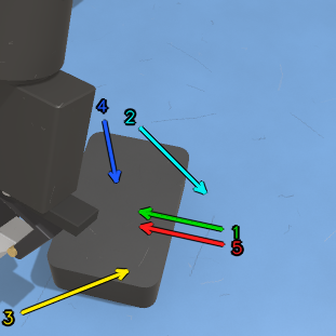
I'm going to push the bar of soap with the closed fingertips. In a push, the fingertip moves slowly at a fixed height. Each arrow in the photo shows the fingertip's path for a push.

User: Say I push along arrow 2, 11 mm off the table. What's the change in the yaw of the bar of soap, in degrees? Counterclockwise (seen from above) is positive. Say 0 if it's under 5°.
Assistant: -27
